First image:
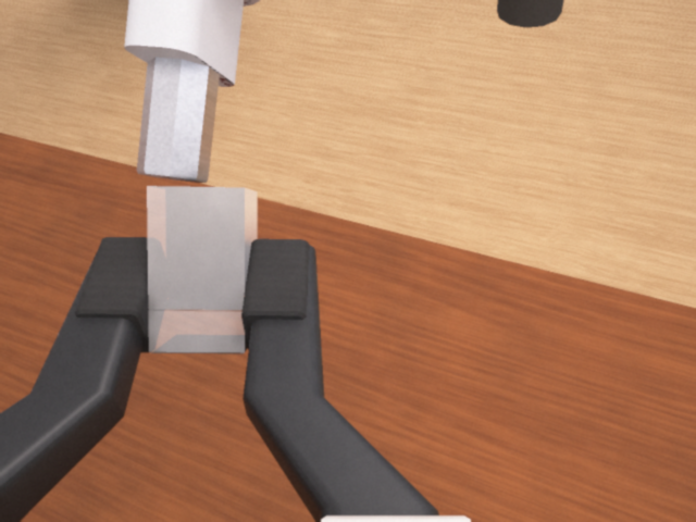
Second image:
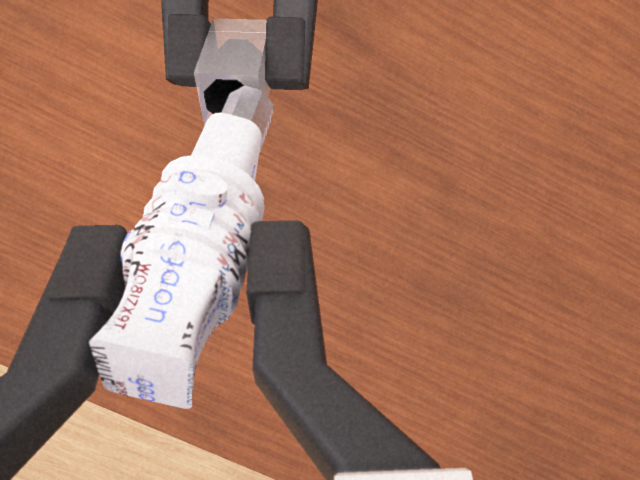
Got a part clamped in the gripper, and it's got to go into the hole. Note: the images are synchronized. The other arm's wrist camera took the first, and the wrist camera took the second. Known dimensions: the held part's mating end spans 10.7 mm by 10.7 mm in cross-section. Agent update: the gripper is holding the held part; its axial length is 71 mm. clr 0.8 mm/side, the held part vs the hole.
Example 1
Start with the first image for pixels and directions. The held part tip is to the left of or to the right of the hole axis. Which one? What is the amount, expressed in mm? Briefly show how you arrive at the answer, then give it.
Leading end at [172, 178], hole at [206, 189]
Gap along the axis ≈ 1.7 mm
Pushed straight in, it lands at [172, 188]
Its miss has a component of 34.0 px to the left
Scale that way ≈ 6.18 px/mm
Offset = 34.0 / 6.18 = 5.5 mm
Final answer: Left, 5.5 mm
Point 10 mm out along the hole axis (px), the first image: [206, 129]
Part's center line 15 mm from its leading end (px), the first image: [182, 88]
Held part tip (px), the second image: [251, 105]
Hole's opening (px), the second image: [229, 101]
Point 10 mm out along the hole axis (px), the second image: [223, 127]
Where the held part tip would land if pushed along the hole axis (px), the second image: [252, 101]

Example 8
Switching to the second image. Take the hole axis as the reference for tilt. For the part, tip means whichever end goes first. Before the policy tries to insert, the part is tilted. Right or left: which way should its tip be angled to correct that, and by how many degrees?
Left, 6 degrees

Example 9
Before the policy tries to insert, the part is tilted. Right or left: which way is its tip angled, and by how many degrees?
Right, 6 degrees
